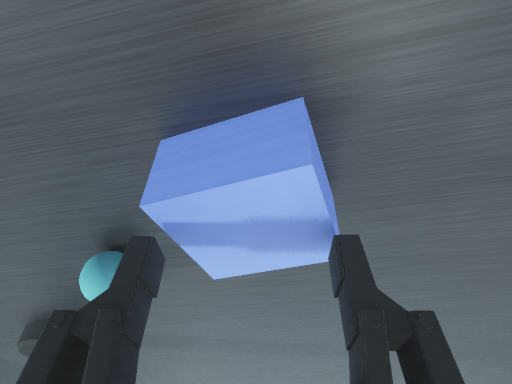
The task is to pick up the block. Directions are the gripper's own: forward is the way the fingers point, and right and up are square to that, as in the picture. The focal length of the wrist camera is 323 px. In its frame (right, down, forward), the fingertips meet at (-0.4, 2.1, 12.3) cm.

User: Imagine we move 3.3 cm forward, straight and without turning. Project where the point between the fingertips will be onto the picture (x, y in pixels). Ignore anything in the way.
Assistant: (247, 183)

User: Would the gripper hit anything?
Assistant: Yes
